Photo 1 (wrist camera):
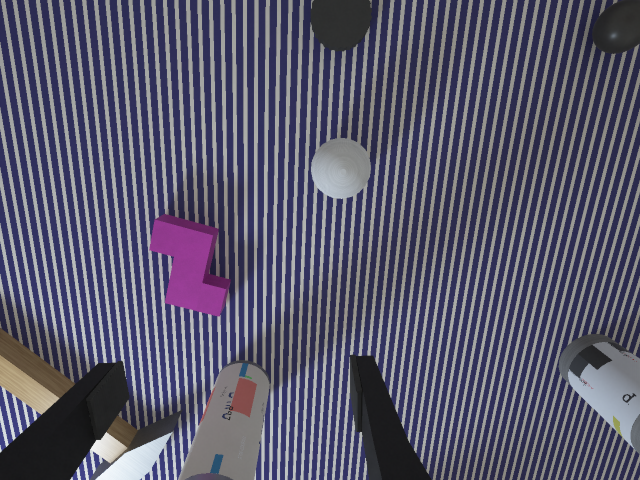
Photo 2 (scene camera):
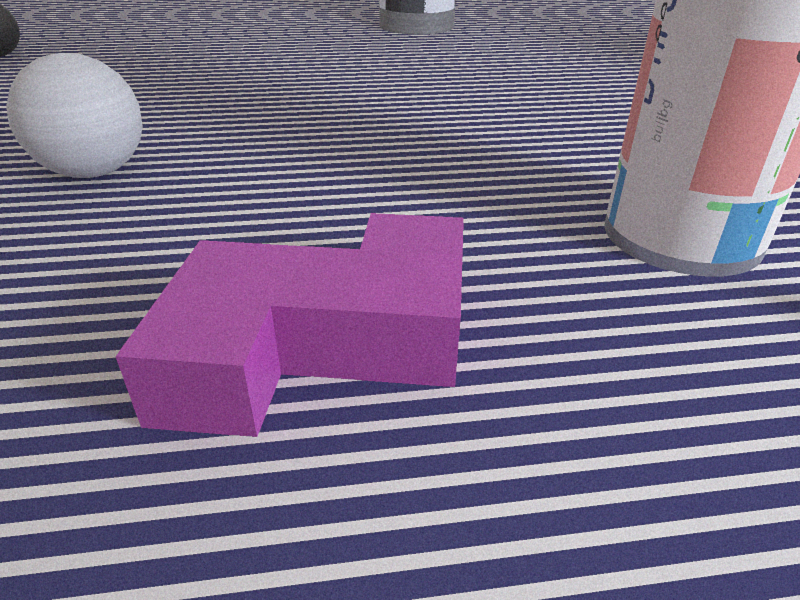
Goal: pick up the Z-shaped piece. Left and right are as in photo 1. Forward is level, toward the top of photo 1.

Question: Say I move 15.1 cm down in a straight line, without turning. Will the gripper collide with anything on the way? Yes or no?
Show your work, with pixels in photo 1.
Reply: Path of the gripper's tip: [238, 375] to [274, 256]
Height above the table: 19.7 cm to 4.6 cm
Nothing is in the way.
Answer: No
